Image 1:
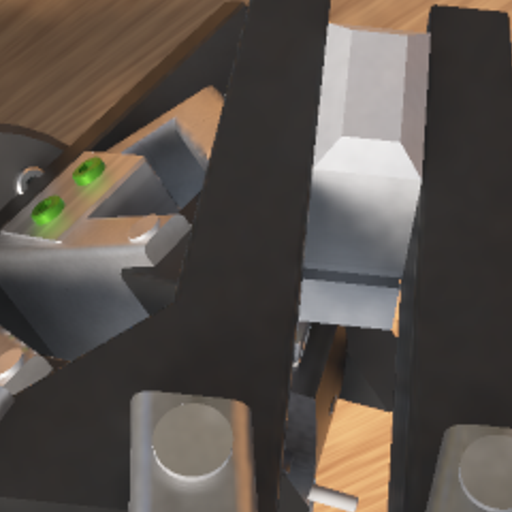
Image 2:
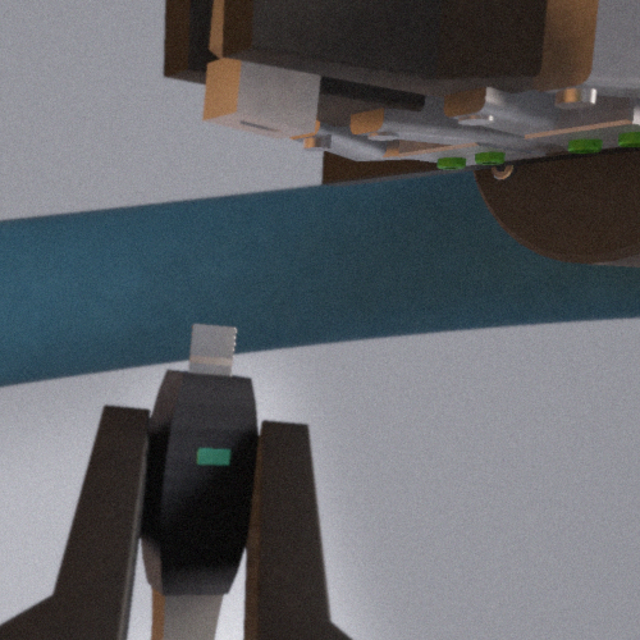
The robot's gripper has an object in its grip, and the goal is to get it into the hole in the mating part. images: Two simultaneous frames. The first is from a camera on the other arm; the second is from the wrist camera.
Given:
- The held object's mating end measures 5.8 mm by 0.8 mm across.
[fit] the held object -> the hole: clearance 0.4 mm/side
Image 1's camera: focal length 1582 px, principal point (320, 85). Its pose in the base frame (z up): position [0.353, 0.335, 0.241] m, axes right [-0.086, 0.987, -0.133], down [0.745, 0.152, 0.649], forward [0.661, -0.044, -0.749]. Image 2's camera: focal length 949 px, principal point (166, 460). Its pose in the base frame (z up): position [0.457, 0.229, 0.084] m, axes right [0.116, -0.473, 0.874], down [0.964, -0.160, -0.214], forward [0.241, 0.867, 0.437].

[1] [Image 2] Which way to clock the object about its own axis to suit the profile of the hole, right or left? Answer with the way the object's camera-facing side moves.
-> right
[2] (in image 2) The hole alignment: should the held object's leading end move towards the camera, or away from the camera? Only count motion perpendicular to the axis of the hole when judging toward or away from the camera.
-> away
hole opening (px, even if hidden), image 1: (351, 256)
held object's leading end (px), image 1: (302, 323)
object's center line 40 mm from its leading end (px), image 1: (288, 478)
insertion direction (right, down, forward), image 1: [0.05, -0.57, -0.82]
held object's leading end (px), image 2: (213, 325)
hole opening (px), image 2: (258, 126)
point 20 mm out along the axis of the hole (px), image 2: (242, 287)
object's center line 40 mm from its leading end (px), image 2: (182, 639)
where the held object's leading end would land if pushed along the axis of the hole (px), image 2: (234, 112)
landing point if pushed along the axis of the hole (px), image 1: (315, 185)
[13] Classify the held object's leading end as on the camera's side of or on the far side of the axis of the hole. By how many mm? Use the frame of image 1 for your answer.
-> far side, 6.2 mm
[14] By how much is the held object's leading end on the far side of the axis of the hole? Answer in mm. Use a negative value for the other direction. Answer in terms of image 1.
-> 6.2
